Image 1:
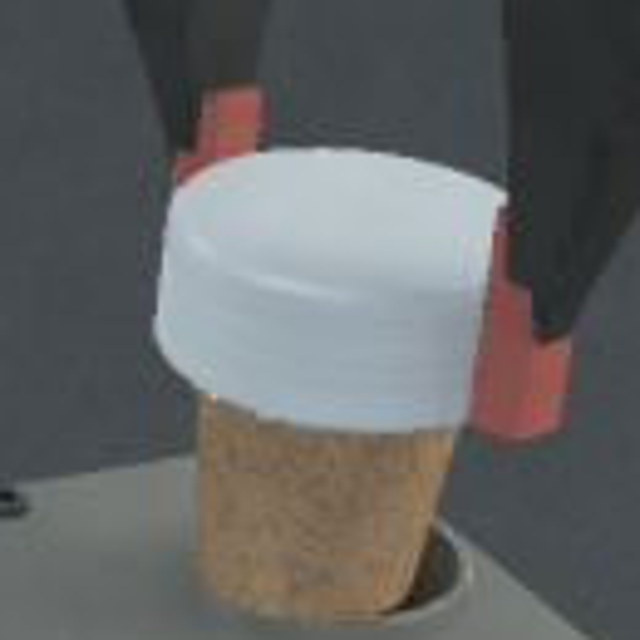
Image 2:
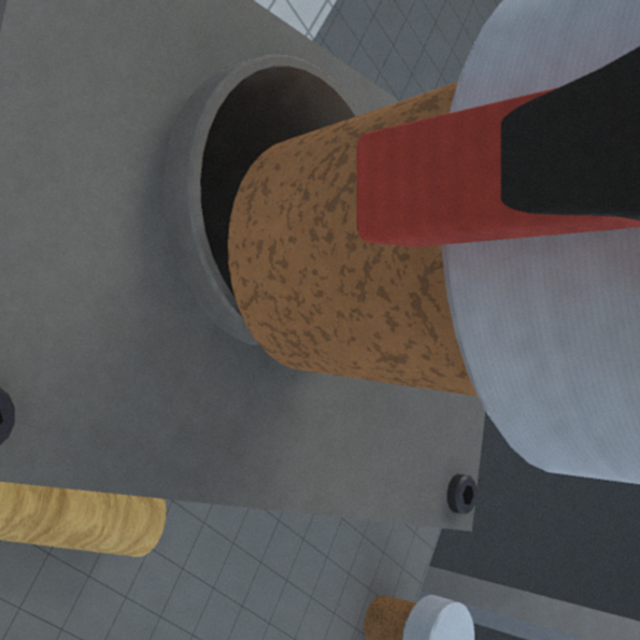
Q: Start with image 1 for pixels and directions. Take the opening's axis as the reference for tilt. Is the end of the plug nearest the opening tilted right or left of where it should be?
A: left
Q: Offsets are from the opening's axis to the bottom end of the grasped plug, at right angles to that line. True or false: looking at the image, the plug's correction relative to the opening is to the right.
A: True
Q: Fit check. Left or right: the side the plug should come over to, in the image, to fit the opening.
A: Right
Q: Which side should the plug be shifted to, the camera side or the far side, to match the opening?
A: The far side, 5.0 mm.
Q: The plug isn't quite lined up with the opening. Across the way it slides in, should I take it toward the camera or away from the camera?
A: away
